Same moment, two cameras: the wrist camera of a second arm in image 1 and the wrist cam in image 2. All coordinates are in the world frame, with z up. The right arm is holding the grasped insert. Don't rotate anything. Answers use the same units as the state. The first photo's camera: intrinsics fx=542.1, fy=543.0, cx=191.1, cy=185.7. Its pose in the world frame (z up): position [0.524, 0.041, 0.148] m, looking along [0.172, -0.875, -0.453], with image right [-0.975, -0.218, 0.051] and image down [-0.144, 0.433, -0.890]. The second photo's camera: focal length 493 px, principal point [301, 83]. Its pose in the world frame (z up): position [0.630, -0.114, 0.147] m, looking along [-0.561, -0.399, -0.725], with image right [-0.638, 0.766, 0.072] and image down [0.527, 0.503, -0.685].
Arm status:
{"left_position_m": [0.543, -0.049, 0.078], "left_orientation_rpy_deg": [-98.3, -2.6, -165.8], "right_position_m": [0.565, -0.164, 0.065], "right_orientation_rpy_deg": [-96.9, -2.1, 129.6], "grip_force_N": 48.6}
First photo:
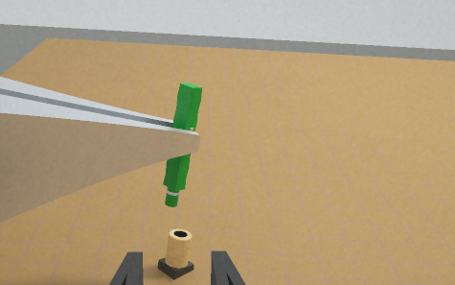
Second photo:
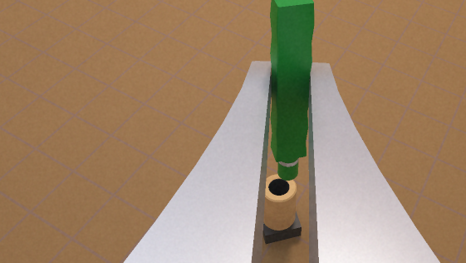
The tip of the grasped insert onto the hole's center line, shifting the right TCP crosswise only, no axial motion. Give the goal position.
[0.560, -0.171, 0.064]
